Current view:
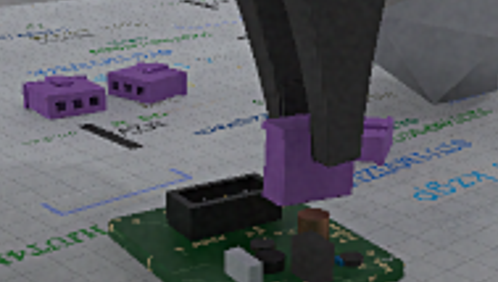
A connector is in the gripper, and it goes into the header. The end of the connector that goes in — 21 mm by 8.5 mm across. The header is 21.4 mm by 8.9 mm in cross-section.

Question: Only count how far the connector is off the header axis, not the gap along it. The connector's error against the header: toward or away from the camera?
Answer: Toward

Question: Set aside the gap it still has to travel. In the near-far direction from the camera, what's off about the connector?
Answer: It's too near the camera.

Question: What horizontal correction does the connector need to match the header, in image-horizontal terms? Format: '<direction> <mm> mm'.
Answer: left 20.1 mm

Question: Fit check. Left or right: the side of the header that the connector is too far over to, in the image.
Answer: Right

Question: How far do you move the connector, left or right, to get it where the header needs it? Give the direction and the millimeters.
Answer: 20.1 mm left

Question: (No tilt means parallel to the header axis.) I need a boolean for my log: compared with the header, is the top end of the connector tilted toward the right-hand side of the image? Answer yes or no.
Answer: yes
